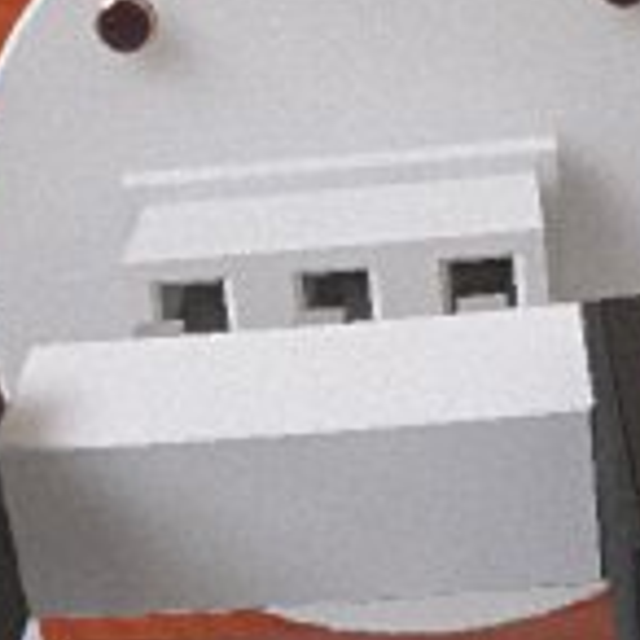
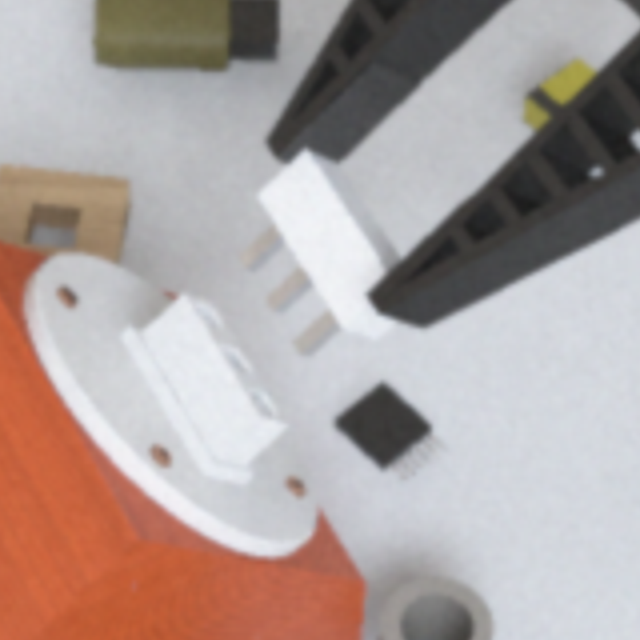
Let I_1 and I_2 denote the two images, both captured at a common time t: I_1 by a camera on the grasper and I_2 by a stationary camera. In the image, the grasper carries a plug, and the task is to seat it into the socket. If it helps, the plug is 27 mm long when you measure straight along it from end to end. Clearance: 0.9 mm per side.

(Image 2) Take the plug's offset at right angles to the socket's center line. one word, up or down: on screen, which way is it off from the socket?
up

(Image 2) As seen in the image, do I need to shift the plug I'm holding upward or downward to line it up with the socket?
downward

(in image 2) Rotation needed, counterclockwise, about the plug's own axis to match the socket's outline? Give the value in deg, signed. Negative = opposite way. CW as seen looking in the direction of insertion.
0

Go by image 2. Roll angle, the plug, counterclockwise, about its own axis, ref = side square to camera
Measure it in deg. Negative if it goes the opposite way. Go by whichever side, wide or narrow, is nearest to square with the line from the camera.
-30

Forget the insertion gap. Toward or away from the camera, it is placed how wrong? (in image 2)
Too much toward the camera

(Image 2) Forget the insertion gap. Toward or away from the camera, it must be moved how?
Away from the camera

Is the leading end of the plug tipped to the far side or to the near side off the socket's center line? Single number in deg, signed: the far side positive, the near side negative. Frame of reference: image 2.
-1
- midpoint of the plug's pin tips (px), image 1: (322, 331)
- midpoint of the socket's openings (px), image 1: (338, 306)
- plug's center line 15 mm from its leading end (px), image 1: (310, 428)
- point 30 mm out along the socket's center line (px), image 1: (317, 480)
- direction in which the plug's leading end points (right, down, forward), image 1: [-0.01, -0.26, 0.97]
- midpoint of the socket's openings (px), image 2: (236, 358)
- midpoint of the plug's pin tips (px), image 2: (273, 306)
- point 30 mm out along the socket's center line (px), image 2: (334, 265)
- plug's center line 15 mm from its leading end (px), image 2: (324, 259)
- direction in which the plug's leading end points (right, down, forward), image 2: [-0.70, 0.65, 0.29]
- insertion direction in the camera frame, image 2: [-0.69, 0.66, 0.31]
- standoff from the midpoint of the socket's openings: 15.4 mm
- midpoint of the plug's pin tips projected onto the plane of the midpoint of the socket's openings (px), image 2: (223, 354)
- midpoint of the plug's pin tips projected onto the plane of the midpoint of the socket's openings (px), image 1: (332, 254)

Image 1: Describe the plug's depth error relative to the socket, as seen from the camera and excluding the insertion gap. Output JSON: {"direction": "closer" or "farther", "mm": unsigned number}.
{"direction": "closer", "mm": 4.6}

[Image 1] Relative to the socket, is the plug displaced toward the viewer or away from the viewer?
Toward the viewer
